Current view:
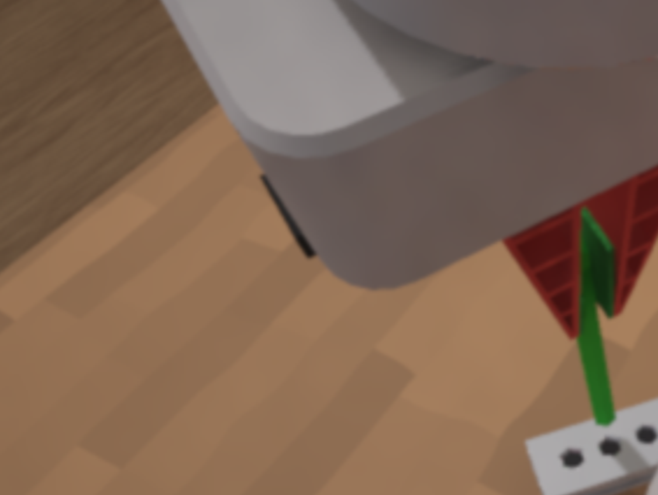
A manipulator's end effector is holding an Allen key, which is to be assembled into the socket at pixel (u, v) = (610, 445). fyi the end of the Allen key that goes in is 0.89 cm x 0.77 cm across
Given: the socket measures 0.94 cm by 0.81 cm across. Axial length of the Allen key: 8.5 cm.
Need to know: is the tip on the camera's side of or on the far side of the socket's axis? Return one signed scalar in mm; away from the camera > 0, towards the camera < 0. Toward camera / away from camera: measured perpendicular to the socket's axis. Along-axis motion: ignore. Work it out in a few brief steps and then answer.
Tip at [604, 417], socket at [610, 445]
Gap along the axis ≈ 11.3 mm
Pushed straight in, it lands at [605, 433]
Its miss has a component of 12.4 px away from the camera
Scale that way ≈ 2.24 px/mm
Offset = 12.4 / 2.24 = 5.5 mm
=> 5.5

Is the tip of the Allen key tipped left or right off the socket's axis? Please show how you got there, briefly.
Tip at [604, 417]
50 mm back along its center line: [587, 327]
If it were straight, that would be at [599, 330]
The difference has a component of 12.1 px left
At about 3.24 px/mm, that's 12.1 / 3.24 = 3.7 mm
Its tail end leans asin(3.7 / 50) = 4° that way, so its tip points right
=> right

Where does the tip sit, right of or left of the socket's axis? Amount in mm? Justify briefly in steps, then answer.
Tip at [604, 417], socket at [610, 445]
Gap along the axis ≈ 11.3 mm
Pushed straight in, it lands at [605, 433]
Its miss has a component of 3.6 px left
Scale that way ≈ 2.61 px/mm
Offset = 3.6 / 2.61 = 1.4 mm
=> 1.4 mm left

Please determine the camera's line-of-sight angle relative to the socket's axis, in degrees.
30
